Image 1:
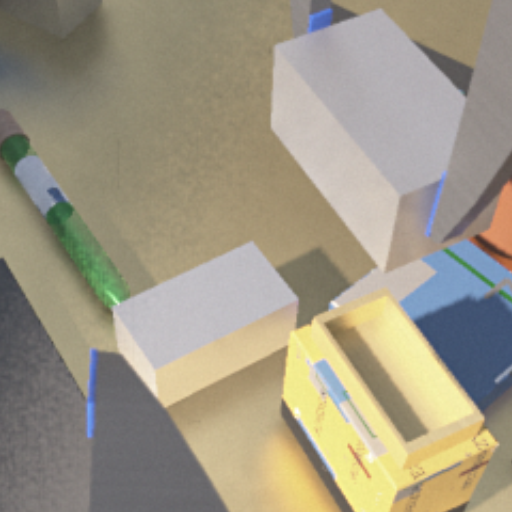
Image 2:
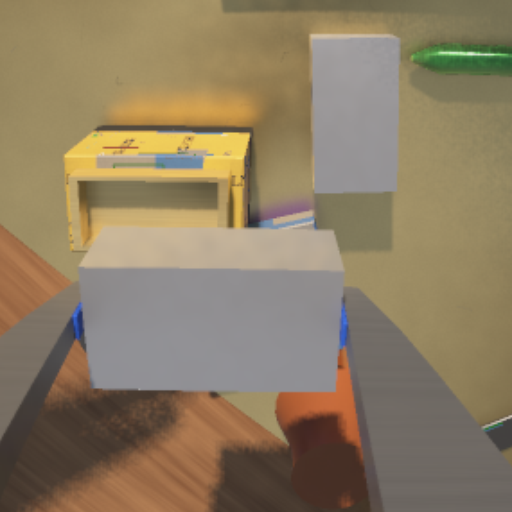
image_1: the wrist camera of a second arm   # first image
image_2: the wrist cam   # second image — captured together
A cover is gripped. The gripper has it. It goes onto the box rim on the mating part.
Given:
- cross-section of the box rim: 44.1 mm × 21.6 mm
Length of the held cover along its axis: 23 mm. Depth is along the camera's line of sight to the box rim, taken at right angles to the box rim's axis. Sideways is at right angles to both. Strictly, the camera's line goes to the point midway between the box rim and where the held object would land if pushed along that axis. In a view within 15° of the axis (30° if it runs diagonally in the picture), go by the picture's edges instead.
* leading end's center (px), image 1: (375, 177)
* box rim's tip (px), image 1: (396, 366)
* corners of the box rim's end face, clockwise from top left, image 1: (313, 317), (386, 286), (484, 418), (407, 454)
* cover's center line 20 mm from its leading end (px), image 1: (387, 105)
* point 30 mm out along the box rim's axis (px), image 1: (418, 291)
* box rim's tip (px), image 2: (147, 214)
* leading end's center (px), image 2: (217, 284)
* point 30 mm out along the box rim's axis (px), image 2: (124, 254)
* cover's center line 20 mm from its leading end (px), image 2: (211, 326)
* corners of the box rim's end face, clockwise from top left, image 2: (68, 176), (228, 177), (227, 253), (73, 250)
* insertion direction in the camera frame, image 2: [-0.07, -0.45, 0.89]
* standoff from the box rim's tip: 43.1 mm
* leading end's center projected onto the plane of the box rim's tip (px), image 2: (231, 220)
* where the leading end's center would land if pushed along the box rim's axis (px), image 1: (351, 297)

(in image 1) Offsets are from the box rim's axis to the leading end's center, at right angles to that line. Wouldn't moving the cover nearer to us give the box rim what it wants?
Yes

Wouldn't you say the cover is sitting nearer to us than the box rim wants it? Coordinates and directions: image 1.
No

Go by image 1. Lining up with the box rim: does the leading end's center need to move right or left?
right

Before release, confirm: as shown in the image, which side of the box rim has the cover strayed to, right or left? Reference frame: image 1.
Left

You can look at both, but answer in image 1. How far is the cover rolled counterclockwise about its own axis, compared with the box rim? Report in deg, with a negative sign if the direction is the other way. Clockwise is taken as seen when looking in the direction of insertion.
0
